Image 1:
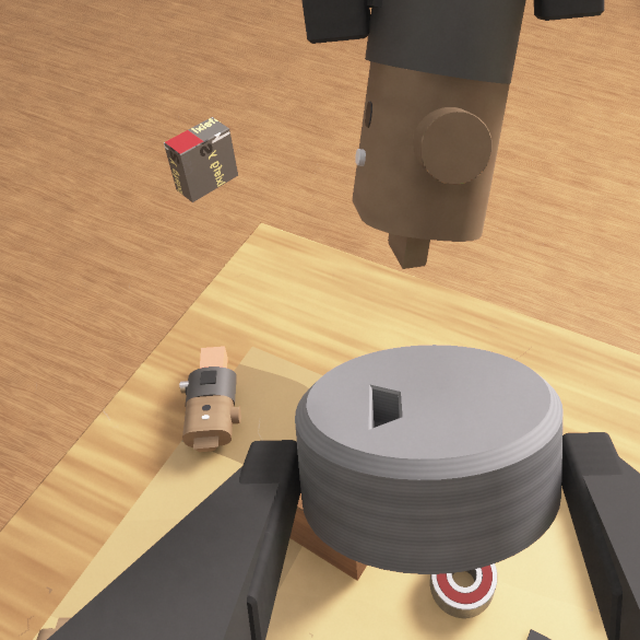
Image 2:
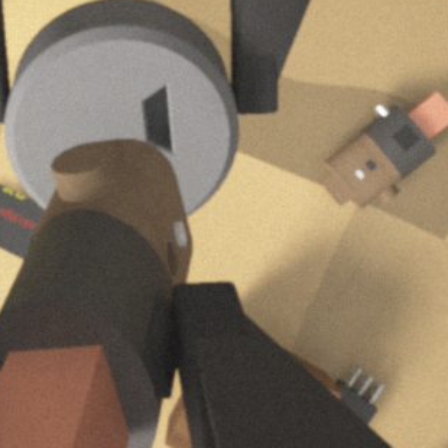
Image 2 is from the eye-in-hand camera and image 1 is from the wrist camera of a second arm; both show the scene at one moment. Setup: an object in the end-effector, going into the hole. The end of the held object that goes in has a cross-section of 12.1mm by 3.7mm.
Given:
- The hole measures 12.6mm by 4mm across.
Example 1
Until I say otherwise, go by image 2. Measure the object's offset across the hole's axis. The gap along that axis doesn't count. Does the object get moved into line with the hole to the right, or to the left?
right
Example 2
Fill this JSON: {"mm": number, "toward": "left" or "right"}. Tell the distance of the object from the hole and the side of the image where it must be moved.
{"mm": 4.1, "toward": "right"}
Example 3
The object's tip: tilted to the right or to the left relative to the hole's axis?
Right
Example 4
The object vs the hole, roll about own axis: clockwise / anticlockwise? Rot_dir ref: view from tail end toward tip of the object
Anticlockwise
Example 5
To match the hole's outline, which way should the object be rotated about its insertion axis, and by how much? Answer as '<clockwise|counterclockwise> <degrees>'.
clockwise 9
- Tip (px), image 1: [407, 257]
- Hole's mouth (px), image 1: [385, 404]
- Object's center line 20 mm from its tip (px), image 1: [430, 114]
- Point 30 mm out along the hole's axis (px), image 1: [375, 206]
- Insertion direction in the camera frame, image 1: [0.03, 0.96, 0.27]
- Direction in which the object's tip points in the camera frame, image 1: [-0.15, 0.95, 0.27]
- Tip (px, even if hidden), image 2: [136, 190]
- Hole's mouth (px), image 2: [157, 120]
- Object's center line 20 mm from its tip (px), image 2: [110, 270]
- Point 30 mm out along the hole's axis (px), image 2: [166, 216]
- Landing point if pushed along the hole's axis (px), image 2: [133, 122]
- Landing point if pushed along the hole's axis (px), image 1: [413, 403]
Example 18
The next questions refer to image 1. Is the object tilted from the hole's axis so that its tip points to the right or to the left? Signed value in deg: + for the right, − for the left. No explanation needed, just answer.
-11
